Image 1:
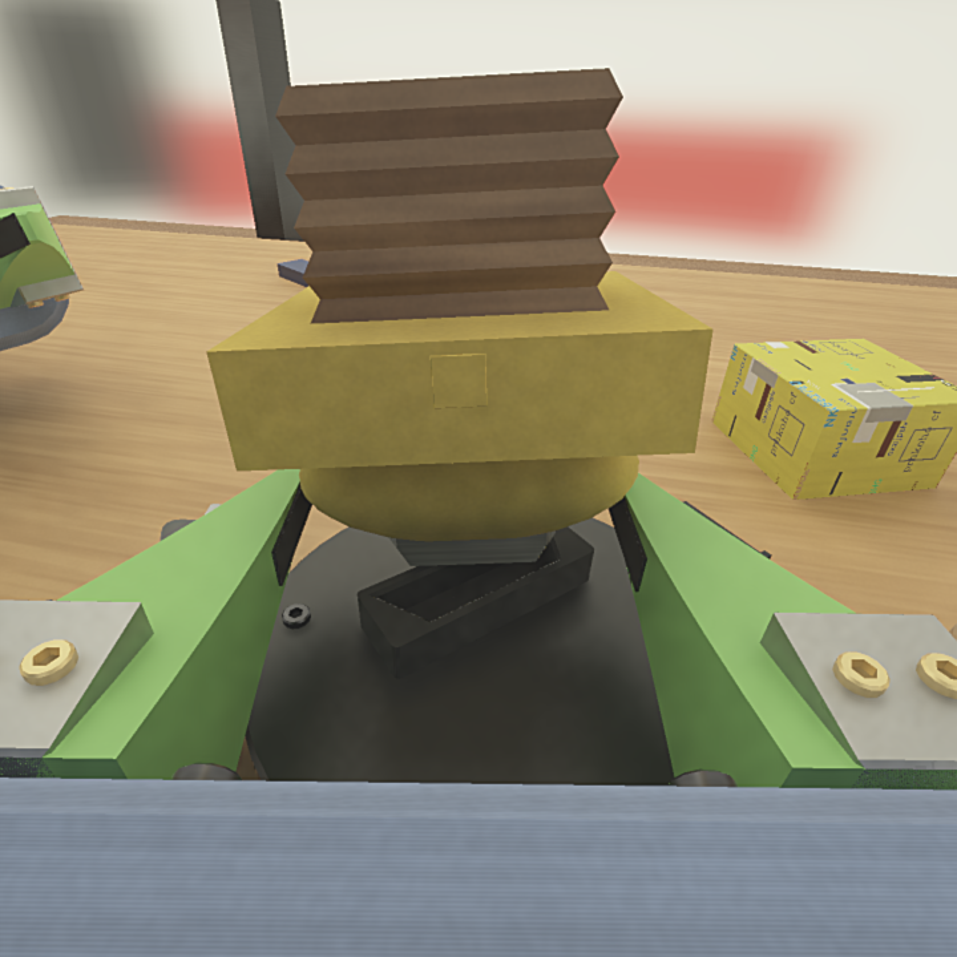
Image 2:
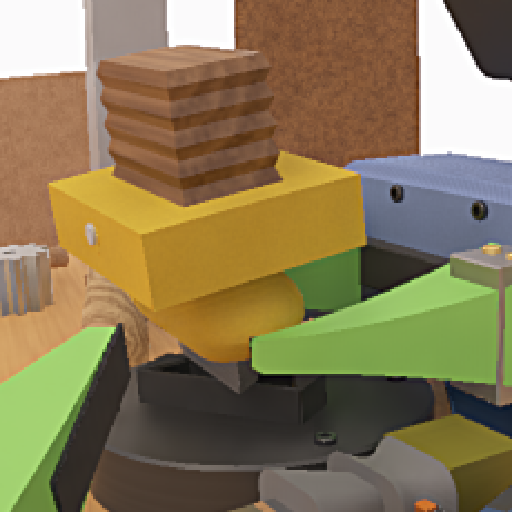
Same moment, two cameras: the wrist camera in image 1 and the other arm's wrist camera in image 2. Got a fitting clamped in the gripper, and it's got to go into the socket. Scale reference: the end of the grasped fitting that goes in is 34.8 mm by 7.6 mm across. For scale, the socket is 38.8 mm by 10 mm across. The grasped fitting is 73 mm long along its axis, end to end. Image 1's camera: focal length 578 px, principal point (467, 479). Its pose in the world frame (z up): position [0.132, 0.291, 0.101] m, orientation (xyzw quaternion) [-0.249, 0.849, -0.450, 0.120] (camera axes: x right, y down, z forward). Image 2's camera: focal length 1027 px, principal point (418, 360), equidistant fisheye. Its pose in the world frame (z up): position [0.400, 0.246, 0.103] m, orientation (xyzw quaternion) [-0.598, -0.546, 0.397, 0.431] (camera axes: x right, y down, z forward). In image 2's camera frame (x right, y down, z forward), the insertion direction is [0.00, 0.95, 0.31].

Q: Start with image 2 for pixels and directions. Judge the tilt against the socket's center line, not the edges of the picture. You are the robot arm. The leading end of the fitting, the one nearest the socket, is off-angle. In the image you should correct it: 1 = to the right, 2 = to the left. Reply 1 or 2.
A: 2
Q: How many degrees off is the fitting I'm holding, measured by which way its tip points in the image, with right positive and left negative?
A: 5°
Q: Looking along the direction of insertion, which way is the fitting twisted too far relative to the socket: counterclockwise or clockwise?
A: clockwise
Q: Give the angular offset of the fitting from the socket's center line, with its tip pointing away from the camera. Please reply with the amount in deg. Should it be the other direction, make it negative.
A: +7
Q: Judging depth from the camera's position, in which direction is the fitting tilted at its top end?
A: Toward the camera's position
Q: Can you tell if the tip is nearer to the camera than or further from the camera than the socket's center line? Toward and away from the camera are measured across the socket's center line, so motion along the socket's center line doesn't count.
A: Nearer
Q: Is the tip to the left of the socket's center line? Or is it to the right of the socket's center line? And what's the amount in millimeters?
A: 1.7 mm left
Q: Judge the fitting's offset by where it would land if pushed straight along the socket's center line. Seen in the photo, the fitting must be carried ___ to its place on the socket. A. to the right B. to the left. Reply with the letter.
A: A
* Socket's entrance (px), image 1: (482, 570)
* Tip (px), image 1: (472, 553)
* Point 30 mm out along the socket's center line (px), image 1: (488, 428)
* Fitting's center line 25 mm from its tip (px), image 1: (466, 430)
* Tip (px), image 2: (221, 368)
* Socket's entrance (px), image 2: (229, 370)
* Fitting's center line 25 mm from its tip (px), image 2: (205, 268)
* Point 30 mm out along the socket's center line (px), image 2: (221, 245)
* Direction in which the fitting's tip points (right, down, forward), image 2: [0.07, 0.90, 0.43]
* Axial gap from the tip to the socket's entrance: 1.5 mm
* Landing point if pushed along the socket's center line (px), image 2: (222, 374)
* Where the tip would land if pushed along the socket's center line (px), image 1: (472, 560)
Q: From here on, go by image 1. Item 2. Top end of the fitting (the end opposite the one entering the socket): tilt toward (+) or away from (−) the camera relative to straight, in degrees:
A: -7°
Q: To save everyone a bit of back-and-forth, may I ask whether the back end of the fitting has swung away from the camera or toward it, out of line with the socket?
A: Away
